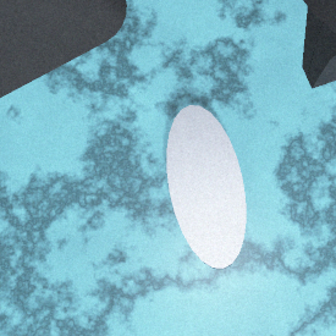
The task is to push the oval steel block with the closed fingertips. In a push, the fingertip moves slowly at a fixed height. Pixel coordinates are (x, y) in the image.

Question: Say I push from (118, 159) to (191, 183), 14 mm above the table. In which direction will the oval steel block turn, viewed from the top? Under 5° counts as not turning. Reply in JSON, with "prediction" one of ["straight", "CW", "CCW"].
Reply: {"prediction": "straight"}

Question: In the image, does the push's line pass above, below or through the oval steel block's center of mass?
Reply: Through it

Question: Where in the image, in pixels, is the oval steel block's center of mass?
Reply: (206, 188)
